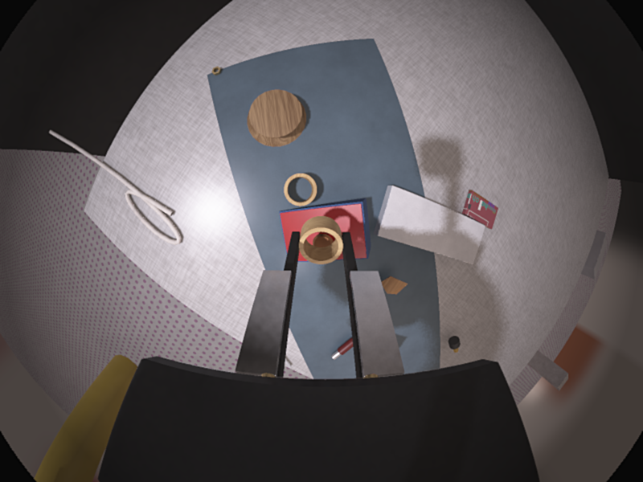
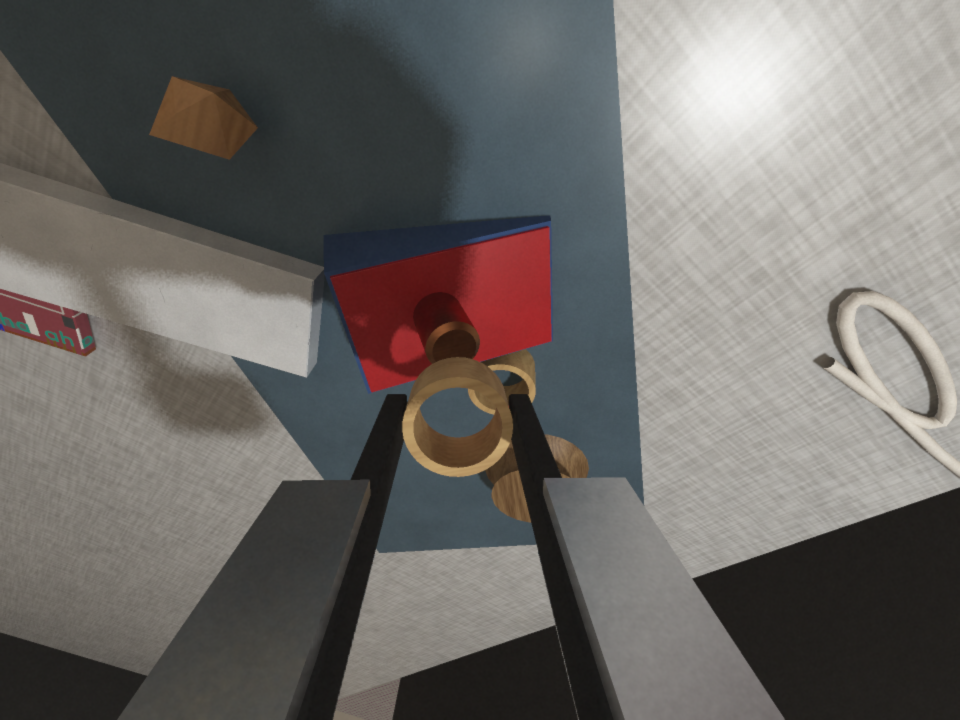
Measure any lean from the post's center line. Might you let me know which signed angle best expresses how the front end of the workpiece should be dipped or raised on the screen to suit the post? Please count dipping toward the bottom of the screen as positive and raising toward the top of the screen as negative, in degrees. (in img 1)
+16°
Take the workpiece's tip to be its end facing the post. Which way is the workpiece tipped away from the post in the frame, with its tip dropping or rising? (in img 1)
rising
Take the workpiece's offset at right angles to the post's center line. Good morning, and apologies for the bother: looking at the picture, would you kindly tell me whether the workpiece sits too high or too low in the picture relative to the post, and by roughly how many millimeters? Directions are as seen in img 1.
Too high, by 13 mm
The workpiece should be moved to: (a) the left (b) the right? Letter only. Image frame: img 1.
a
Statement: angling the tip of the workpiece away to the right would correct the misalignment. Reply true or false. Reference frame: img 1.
true
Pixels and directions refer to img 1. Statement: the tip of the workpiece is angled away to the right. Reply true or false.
false
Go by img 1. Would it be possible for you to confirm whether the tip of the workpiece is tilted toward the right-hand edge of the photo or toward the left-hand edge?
It is tilted toward the left-hand edge.
